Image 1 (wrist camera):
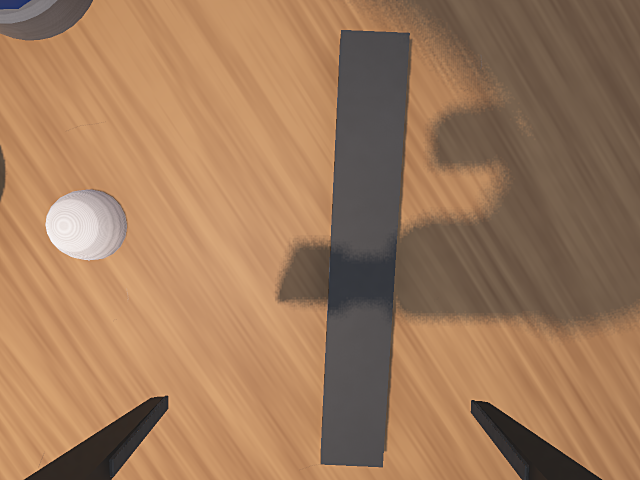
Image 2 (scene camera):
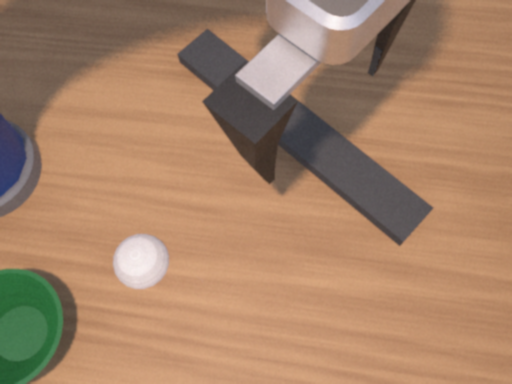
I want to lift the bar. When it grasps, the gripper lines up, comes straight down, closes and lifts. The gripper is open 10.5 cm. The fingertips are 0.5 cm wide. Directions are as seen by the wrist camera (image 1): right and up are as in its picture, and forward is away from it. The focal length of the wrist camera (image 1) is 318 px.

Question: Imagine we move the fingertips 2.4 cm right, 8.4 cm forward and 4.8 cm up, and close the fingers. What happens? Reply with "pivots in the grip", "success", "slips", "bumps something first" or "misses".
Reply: success

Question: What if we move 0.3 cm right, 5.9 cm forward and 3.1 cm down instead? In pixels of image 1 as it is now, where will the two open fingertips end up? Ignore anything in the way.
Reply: (226, 403) and (423, 406)

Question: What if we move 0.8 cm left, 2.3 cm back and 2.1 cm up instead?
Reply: (102, 367) and (481, 372)

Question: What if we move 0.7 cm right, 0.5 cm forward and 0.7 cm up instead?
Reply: (194, 375) and (484, 379)

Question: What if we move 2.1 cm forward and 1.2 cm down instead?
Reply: (192, 405) and (446, 409)
